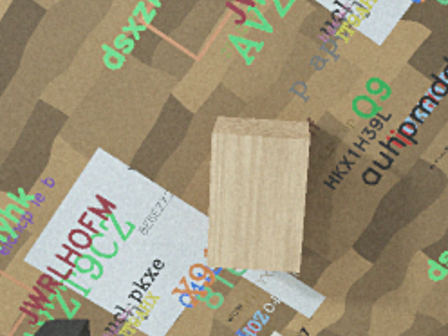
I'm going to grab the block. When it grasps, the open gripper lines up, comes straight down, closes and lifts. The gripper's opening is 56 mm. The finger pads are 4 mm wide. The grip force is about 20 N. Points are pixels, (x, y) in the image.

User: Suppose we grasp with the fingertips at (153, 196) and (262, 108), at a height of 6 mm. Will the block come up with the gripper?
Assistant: No.
